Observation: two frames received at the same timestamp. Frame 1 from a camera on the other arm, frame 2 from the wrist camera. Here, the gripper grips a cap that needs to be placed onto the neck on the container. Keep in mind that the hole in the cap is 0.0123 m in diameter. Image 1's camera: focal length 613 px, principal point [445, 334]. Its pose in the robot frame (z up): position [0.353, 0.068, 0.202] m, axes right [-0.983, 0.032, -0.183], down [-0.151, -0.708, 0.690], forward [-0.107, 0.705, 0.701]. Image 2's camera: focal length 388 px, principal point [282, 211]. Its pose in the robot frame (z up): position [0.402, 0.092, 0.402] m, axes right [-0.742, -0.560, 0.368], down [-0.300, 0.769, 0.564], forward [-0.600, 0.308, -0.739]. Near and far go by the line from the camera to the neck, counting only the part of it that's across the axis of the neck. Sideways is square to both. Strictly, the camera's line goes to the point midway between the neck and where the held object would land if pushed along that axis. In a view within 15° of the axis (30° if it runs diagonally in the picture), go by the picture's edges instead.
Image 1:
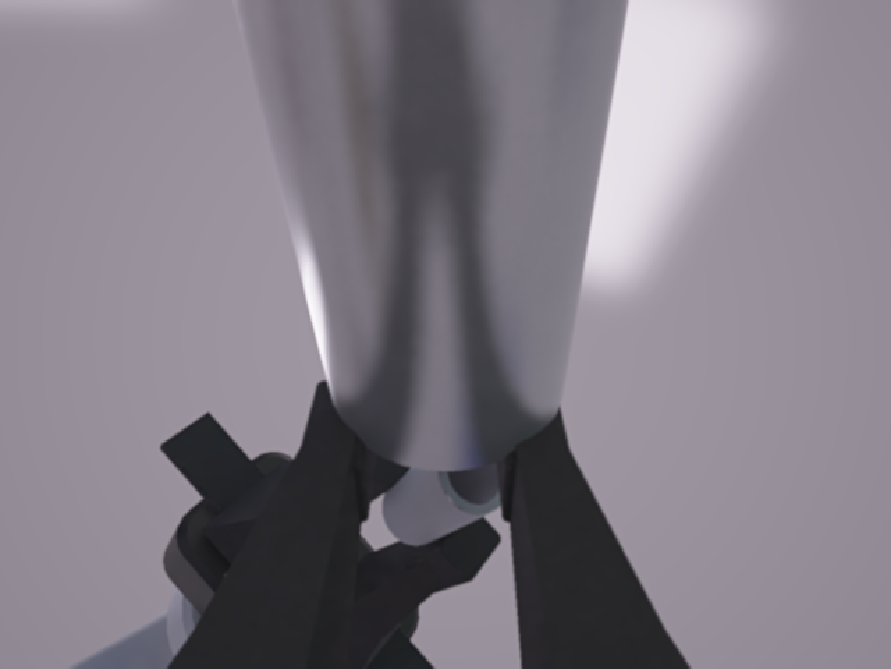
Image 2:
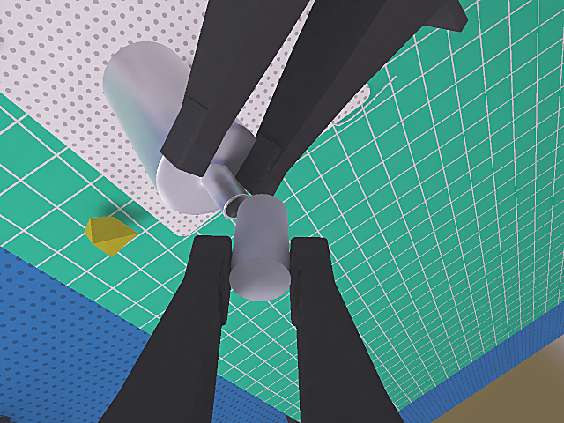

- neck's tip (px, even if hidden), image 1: [450, 442]
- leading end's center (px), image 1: [474, 473]
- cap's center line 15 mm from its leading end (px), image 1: [441, 493]
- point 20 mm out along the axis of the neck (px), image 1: [452, 495]
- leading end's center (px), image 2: [262, 214]
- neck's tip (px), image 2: [238, 207]
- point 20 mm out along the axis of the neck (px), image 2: [268, 248]
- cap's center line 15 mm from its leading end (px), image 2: [261, 244]
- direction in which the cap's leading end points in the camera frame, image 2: [-0.02, -0.59, 0.81]
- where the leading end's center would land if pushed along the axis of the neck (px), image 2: [253, 202]
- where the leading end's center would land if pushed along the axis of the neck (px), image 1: [474, 456]
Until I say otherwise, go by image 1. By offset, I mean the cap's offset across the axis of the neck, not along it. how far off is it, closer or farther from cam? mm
closer, 3.2 mm
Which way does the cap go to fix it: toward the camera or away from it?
Away from the camera, 3.2 mm.
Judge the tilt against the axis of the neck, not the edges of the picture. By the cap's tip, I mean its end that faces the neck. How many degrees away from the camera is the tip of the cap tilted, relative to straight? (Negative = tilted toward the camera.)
-13.5°
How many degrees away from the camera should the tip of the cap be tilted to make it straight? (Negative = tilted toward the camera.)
13.5°
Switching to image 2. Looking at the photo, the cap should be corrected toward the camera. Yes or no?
Yes
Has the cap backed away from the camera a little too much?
Yes
